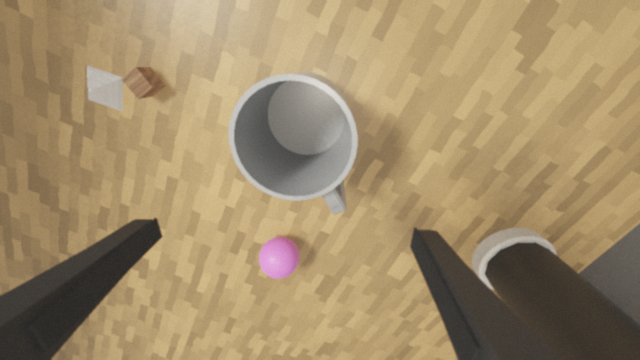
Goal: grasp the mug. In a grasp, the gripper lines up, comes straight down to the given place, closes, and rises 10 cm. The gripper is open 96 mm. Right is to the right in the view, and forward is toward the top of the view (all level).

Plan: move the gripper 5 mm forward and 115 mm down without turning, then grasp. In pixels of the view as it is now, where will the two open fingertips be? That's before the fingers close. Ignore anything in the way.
(249, 138) and (369, 142)

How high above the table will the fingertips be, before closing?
72 mm

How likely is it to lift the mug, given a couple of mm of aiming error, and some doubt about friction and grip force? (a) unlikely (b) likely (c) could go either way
a
